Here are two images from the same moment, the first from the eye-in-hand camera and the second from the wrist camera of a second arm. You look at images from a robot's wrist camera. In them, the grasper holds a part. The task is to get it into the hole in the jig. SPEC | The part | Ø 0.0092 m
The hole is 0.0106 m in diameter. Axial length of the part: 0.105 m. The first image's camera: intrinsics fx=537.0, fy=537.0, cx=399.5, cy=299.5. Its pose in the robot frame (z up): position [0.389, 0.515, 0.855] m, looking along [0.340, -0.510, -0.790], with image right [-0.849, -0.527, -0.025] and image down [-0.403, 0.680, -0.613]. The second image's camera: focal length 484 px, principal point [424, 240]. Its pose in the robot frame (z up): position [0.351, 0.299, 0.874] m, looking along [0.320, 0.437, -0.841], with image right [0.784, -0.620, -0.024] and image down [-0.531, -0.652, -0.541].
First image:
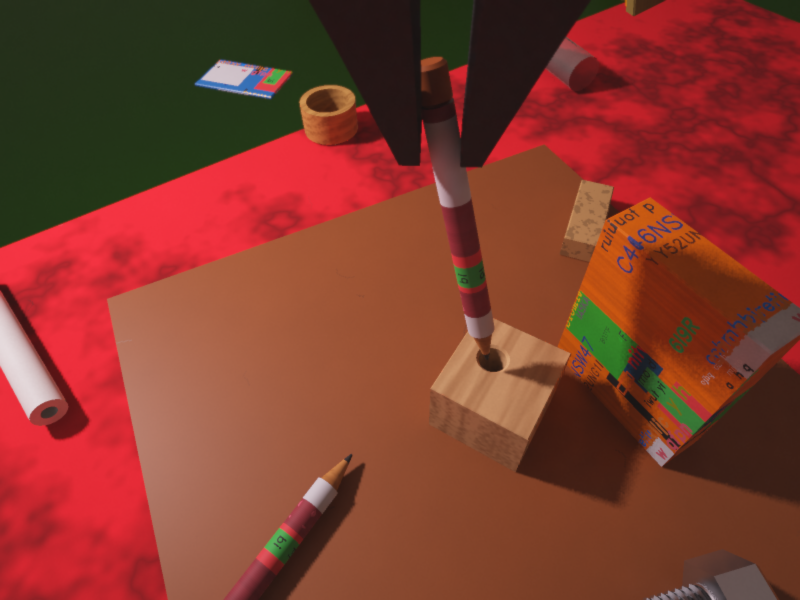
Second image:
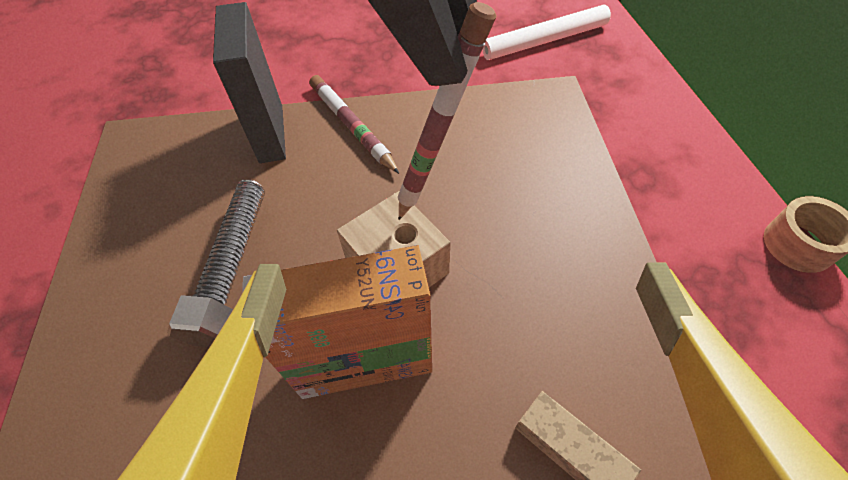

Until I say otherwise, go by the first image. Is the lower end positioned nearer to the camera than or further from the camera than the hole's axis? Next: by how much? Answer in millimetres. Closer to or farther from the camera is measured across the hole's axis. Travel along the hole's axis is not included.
4.6 mm nearer
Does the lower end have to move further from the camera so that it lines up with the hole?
Yes
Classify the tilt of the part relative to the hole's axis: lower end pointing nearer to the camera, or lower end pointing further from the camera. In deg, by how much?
12 deg nearer
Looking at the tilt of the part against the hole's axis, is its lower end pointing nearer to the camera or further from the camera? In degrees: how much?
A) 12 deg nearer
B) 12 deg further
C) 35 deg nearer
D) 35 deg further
A
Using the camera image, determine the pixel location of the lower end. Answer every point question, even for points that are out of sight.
[487, 359]
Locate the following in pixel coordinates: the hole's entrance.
[493, 358]
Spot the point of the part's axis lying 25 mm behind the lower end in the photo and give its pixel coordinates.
[476, 306]
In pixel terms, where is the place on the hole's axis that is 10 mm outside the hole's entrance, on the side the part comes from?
[496, 344]
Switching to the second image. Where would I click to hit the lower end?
[399, 219]
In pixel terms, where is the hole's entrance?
[405, 233]
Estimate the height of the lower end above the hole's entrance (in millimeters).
5.8
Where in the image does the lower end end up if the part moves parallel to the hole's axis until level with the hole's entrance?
[399, 226]
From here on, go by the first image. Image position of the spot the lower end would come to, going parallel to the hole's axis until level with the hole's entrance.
[485, 367]
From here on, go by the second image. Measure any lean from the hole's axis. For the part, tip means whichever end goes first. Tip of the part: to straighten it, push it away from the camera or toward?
Away
